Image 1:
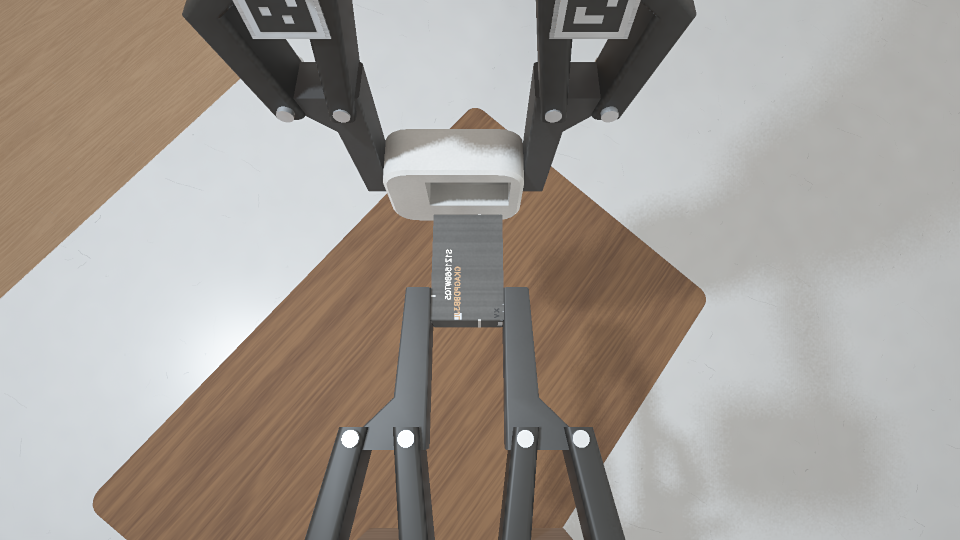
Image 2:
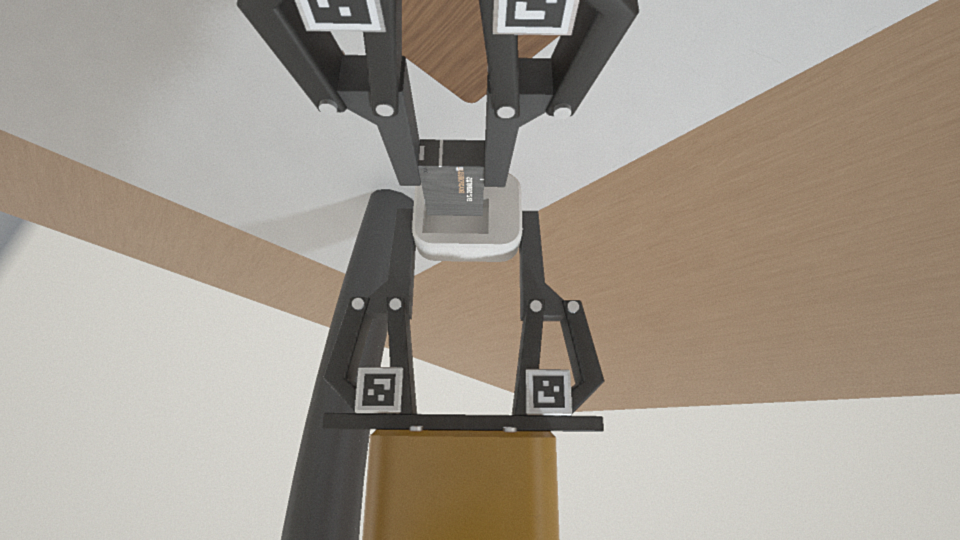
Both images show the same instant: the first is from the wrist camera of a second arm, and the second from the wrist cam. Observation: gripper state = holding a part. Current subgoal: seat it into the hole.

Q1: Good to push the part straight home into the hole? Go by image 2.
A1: Yes. It's lined up and straight, so push it straight in.

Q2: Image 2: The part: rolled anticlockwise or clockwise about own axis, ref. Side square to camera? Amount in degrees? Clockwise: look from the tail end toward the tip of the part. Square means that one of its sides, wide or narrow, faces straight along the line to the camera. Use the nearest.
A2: clockwise, 5.1°
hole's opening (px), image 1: (468, 194)
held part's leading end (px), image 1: (468, 221)
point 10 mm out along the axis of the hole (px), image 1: (468, 221)
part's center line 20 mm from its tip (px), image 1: (467, 278)
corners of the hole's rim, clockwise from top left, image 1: (424, 182), (511, 182), (508, 205), (429, 205)
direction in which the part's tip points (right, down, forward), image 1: [0.00, -0.95, 0.31]
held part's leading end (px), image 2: (455, 203)
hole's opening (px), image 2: (456, 215)
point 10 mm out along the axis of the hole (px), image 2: (455, 203)
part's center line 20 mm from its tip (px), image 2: (453, 176)
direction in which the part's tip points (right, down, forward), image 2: [-0.01, 0.37, 0.93]
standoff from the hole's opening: 9.9 mm
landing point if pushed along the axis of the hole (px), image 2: (456, 215)
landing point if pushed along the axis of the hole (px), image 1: (468, 194)

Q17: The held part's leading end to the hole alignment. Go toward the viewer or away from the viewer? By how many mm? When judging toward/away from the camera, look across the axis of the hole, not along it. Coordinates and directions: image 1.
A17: 0.0 mm
